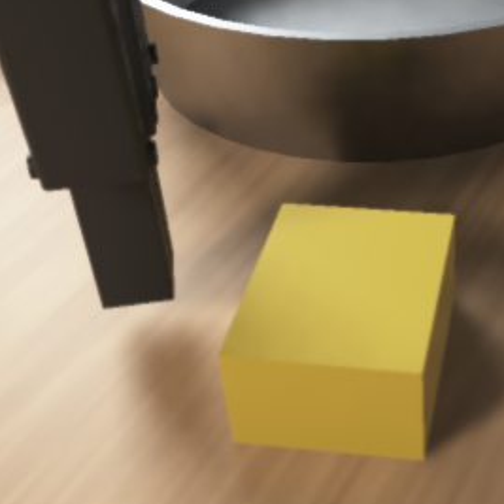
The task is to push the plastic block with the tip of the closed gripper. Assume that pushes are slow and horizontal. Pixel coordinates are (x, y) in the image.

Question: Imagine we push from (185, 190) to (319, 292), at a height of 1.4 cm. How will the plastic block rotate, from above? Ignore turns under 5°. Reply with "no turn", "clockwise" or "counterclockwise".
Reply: clockwise
